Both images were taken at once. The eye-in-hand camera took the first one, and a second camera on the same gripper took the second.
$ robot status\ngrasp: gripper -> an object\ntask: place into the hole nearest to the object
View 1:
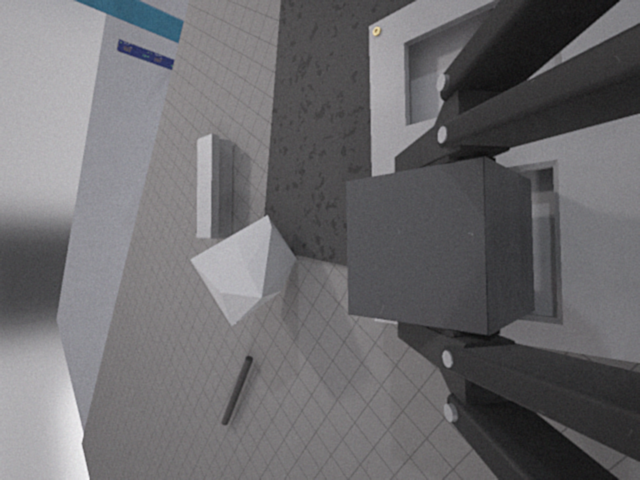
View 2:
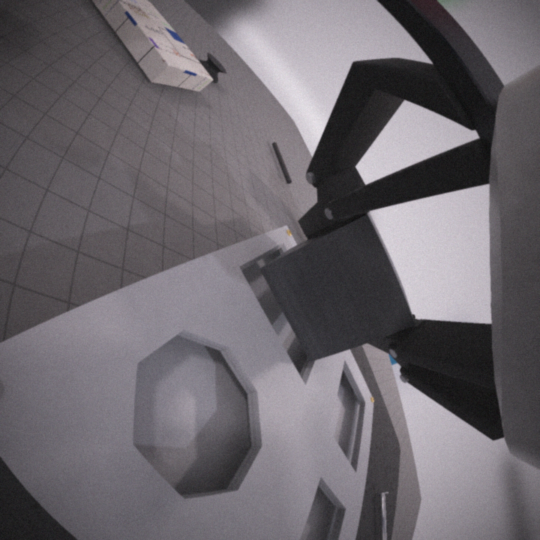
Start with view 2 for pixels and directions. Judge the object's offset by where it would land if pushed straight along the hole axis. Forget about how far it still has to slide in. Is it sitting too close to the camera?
No
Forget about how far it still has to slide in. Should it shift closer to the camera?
Yes
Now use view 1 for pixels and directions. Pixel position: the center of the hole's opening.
(475, 243)
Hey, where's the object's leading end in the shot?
(467, 245)
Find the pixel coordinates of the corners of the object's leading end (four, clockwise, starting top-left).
(413, 194), (531, 179), (535, 310), (415, 298)
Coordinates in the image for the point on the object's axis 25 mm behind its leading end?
(441, 246)
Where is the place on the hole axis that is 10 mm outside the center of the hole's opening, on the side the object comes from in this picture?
(466, 243)
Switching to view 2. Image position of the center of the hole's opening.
(293, 304)
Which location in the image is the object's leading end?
(299, 298)
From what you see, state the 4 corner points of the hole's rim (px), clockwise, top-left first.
(243, 269), (284, 246), (325, 325), (304, 379)
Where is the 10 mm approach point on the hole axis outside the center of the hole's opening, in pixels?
(309, 297)
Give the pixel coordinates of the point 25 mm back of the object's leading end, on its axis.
(342, 280)
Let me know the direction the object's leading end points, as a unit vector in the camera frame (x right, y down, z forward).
[-0.81, 0.40, 0.43]
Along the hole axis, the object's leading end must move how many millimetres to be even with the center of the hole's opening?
3.7 mm
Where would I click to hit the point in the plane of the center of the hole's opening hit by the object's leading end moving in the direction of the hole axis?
(293, 300)
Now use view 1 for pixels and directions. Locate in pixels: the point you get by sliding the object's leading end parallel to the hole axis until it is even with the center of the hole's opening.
(470, 245)
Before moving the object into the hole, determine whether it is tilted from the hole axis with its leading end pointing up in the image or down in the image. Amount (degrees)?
0°
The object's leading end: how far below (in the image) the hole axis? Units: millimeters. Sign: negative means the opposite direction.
1.0
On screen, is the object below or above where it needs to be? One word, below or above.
below
